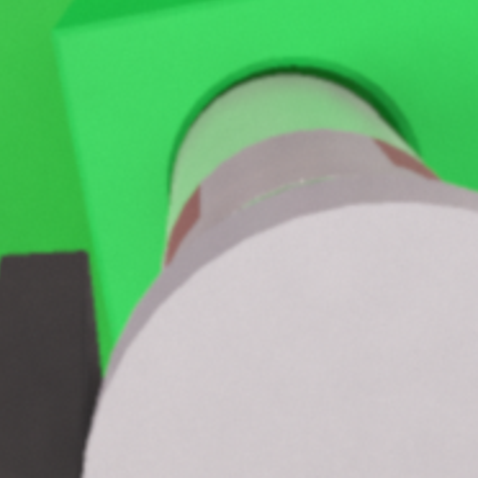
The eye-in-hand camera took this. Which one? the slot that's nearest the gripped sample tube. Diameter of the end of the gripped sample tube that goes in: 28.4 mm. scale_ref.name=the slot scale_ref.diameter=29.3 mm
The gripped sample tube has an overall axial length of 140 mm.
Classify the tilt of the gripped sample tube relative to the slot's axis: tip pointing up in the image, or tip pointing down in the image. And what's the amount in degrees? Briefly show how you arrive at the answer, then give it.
Tip at (288, 190)
50 mm back along its center line: (310, 254)
If it were straight, that would be at (310, 284)
The difference has a component of 30.1 px up in the image
At about 10.03 px/mm, that's 30.1 / 10.03 = 3.0 mm
Its tail end leans asin(3.0 / 50) = 3° that way, so its tip points down in the image
=> down, 3 degrees
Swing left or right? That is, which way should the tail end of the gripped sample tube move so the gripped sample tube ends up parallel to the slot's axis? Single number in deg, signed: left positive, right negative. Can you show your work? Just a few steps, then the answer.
Tip at (288, 190)
50 mm back along its center line: (310, 254)
If it were straight, that would be at (310, 284)
The difference has a component of 0.5 px left
At about 10.3 px/mm, that's 0.5 / 10.3 = 0.0 mm
Its tail end leans asin(0.0 / 50) = 0° that way
=> 0
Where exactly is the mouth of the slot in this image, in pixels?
(295, 183)
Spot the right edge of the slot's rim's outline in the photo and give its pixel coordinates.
(414, 185)
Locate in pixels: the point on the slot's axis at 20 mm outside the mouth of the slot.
(303, 215)
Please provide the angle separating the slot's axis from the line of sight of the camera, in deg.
11 degrees
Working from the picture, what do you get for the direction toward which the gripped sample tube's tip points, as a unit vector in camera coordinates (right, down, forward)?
[0.09, -0.04, 0.99]
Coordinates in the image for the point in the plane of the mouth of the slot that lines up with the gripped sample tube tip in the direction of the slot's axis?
(288, 187)
